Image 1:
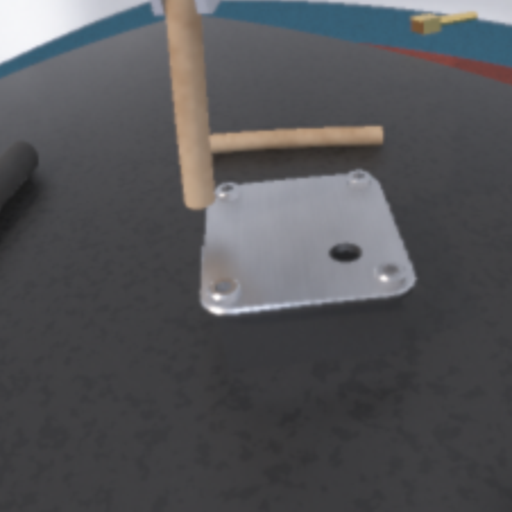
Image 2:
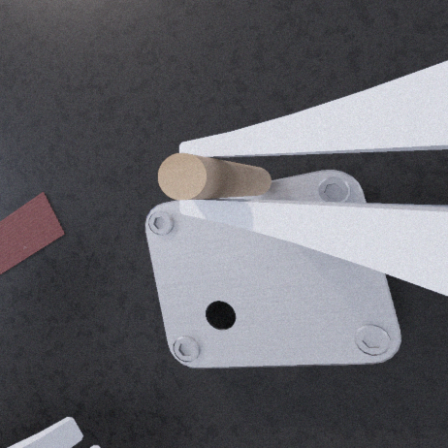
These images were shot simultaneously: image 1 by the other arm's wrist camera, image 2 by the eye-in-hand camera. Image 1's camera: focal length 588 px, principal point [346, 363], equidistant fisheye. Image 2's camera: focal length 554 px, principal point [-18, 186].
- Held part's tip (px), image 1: [200, 201]
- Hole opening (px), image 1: [345, 252]
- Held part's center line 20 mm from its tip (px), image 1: [192, 122]
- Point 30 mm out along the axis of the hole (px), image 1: [343, 126]
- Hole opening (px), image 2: [220, 315]
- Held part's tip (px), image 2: [255, 181]
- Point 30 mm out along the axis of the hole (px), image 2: [184, 333]
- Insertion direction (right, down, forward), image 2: [0.60, 0.06, 0.80]
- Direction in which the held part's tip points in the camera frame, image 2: [0.57, 0.00, 0.82]
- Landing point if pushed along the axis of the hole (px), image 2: [261, 183]
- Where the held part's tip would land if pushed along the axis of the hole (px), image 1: [205, 227]
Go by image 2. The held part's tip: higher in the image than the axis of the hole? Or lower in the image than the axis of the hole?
Higher
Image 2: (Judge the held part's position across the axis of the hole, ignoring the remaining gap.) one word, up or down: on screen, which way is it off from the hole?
up
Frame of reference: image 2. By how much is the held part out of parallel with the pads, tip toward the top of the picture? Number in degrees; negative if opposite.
-1
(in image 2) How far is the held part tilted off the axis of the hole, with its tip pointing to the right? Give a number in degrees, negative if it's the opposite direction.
-2
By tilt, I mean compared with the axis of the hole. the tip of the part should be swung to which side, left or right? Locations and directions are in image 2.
right
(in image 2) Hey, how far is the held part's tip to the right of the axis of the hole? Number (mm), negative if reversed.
10.8
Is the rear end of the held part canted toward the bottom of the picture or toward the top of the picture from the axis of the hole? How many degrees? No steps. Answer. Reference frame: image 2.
3 deg down
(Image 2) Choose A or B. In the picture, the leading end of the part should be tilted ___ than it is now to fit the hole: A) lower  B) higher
A
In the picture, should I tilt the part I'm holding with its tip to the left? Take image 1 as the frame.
No
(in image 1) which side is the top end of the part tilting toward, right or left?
right
